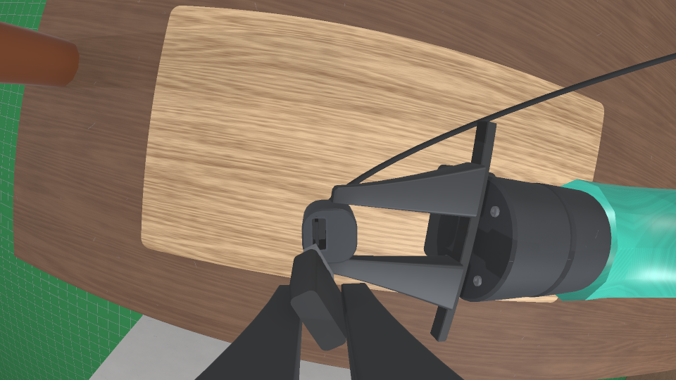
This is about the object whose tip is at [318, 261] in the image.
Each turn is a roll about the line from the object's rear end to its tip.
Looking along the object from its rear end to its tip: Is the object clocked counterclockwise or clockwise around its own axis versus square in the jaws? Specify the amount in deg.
counterclockwise, 27°

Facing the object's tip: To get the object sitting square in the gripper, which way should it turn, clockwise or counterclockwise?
counterclockwise

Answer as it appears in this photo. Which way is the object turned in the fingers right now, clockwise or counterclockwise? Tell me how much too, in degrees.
counterclockwise, 27°

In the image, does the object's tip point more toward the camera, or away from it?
away
